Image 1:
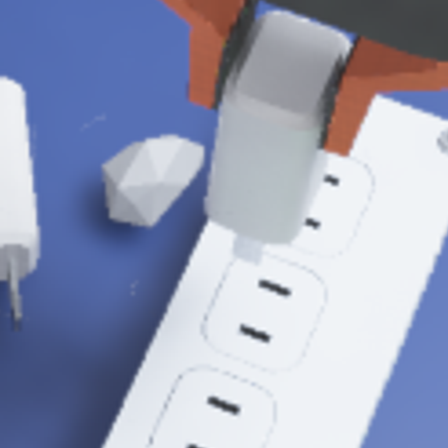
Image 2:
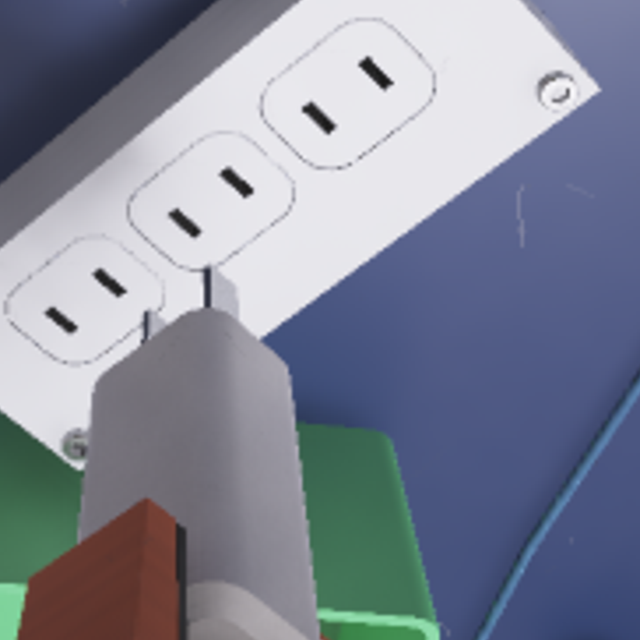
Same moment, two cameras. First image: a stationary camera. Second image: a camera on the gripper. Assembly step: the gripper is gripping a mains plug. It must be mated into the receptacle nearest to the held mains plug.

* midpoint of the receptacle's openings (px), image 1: (264,310)
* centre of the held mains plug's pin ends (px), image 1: (256,235)
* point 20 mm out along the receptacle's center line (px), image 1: (277,262)
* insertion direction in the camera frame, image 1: [-0.02, 0.54, 0.84]
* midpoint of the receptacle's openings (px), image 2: (210,203)
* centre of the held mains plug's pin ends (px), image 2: (189,298)
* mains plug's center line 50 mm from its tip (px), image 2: (191,590)
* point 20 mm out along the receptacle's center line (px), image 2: (216,275)
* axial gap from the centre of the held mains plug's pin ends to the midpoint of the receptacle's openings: 29.2 mm
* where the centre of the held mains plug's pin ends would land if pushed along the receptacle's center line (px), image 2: (185,189)
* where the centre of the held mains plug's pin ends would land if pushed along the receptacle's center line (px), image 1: (239,307)

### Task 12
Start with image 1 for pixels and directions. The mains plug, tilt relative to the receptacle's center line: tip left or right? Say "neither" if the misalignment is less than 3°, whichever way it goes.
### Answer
neither

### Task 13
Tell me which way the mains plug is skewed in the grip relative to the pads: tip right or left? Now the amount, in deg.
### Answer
right, 1°

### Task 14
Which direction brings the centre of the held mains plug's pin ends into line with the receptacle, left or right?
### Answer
right

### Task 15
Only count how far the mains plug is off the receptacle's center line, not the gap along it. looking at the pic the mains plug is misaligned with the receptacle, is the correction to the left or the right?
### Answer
to the right
